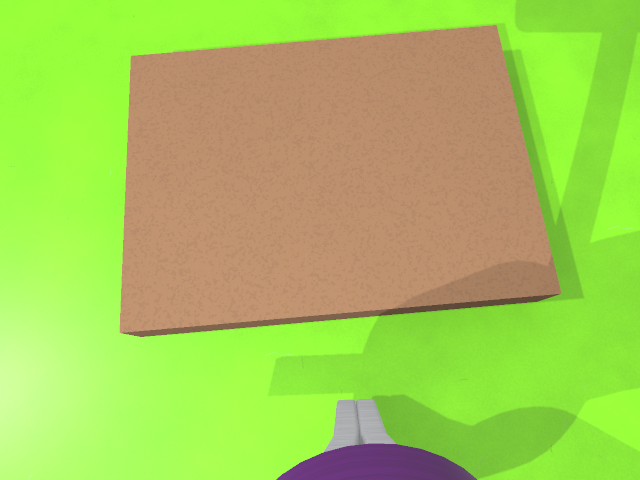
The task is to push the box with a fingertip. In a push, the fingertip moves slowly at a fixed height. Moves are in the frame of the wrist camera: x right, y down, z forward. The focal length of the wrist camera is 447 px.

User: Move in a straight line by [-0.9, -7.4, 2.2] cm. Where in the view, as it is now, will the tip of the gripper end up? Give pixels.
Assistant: [331, 230]

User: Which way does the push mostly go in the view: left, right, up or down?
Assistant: up

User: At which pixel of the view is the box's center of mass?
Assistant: [326, 174]

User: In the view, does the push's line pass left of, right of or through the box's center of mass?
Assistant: Through it

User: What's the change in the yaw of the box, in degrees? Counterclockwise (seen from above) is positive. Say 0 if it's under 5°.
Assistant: 0
